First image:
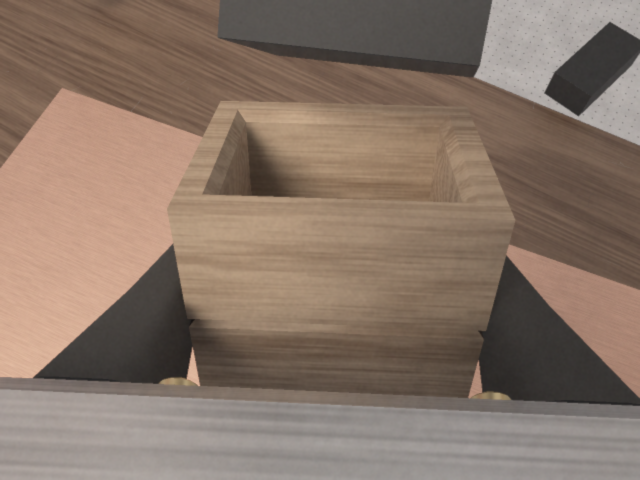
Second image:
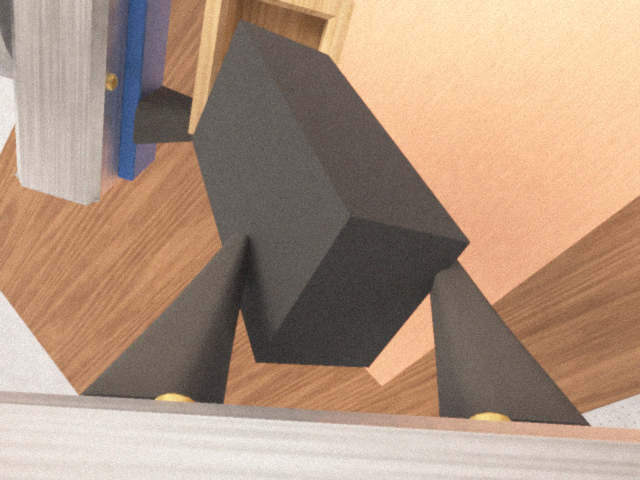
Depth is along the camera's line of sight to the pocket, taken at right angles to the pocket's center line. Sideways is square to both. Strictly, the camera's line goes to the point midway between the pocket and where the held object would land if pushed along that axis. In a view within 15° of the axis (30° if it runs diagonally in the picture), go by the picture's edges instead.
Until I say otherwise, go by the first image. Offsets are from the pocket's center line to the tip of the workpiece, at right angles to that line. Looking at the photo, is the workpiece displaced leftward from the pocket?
No

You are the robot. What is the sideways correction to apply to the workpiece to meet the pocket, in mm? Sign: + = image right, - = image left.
-2.2 mm

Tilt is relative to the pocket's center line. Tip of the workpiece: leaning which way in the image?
Left

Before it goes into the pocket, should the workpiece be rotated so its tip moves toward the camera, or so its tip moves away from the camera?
It should be rotated so its tip moves away from the camera.

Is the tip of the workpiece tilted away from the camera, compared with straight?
No
